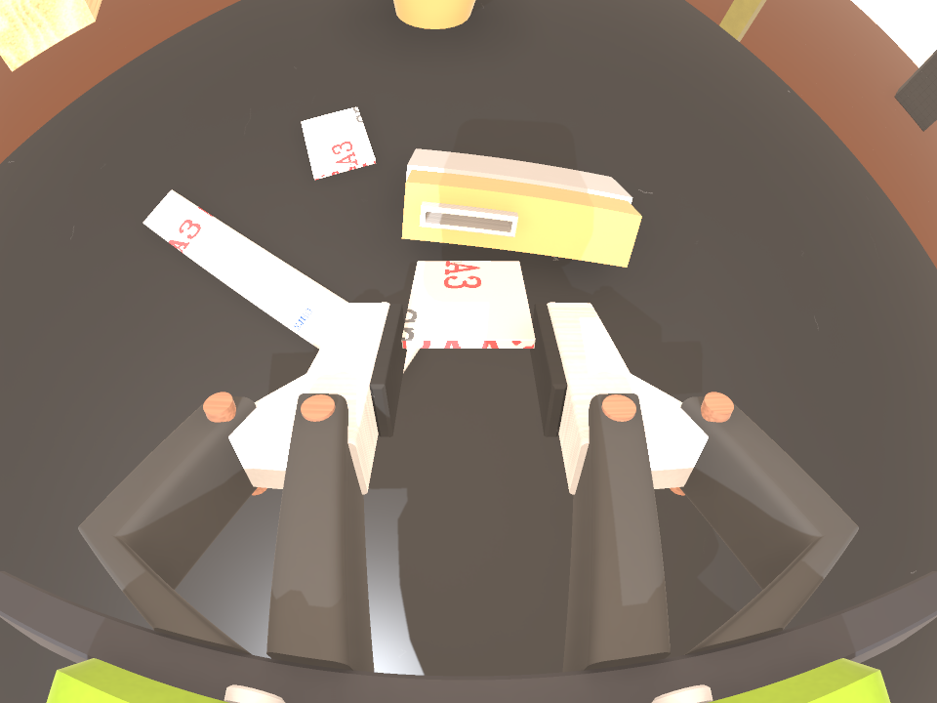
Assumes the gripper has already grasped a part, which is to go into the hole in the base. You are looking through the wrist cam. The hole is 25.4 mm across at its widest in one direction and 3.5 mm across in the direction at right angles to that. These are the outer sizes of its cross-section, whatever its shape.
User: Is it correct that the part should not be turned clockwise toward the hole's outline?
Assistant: No
